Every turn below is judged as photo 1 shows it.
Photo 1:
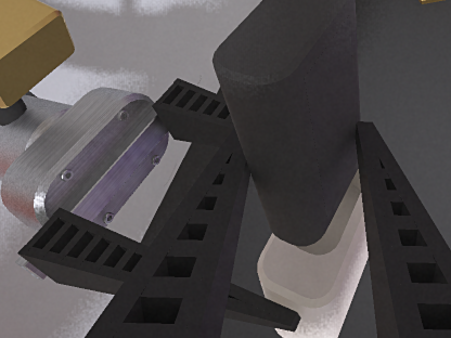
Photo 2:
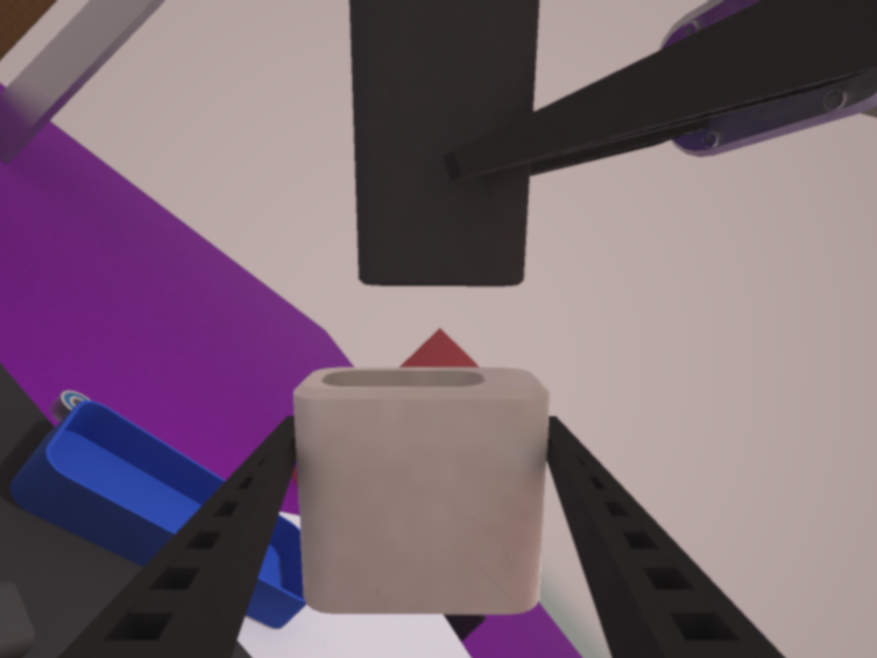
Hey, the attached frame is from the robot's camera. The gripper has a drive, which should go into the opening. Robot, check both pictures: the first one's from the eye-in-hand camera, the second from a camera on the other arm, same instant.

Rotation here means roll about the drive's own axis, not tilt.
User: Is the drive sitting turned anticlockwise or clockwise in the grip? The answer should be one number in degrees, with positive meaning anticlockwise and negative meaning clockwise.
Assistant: -26
